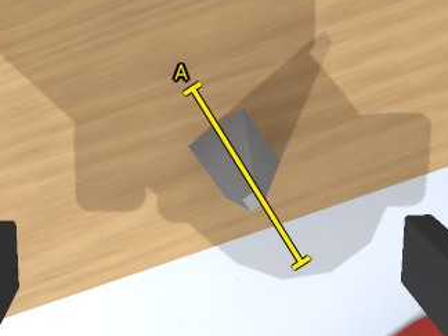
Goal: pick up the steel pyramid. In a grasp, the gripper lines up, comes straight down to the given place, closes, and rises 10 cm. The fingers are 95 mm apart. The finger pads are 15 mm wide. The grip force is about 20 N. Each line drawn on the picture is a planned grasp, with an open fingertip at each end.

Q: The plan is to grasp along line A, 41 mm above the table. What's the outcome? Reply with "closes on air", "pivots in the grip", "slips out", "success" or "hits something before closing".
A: success
